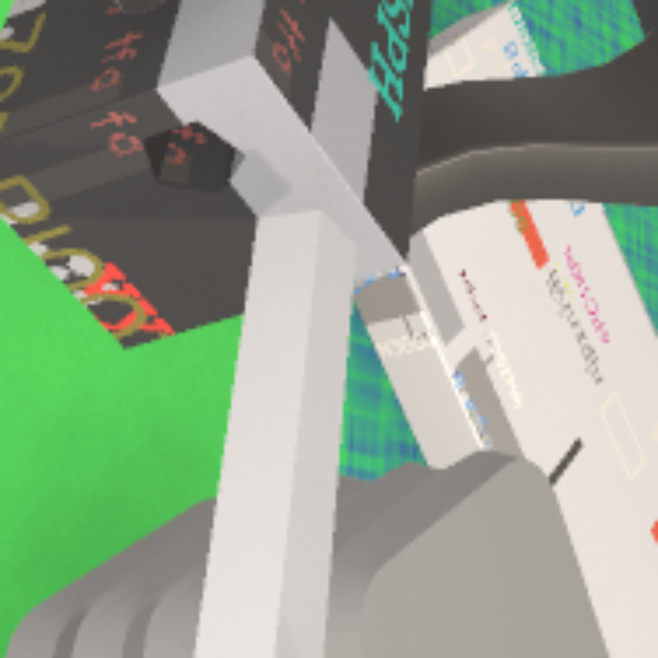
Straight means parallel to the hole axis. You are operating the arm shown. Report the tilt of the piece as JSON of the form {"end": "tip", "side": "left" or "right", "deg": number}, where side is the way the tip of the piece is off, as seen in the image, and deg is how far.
{"end": "tip", "side": "left", "deg": 2}
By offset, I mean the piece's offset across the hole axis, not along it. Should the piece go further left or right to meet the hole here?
left
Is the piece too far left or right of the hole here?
right
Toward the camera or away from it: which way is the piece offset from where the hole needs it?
Away
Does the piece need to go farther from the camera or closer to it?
Closer to the camera, by 1 mm.
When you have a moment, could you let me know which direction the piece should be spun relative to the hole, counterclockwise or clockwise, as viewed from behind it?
Counterclockwise
